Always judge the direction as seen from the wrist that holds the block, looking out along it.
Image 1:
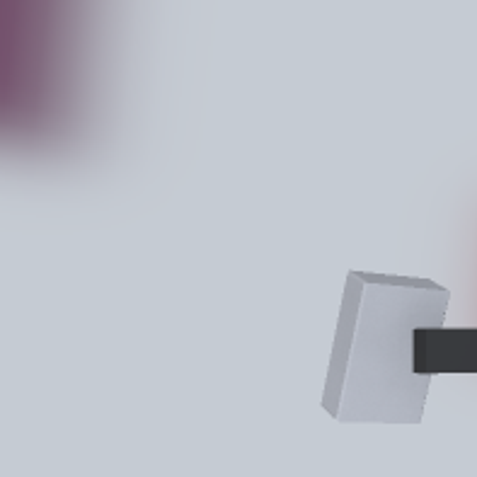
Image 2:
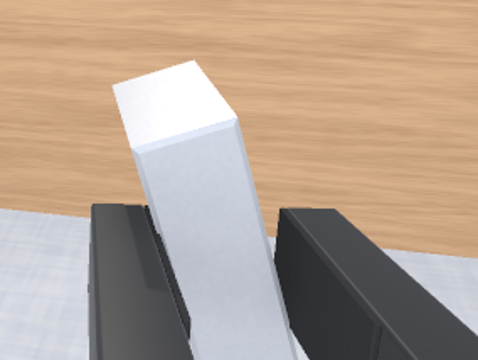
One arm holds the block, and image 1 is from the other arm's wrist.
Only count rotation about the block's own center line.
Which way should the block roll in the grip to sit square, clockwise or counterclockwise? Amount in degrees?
clockwise, 19°
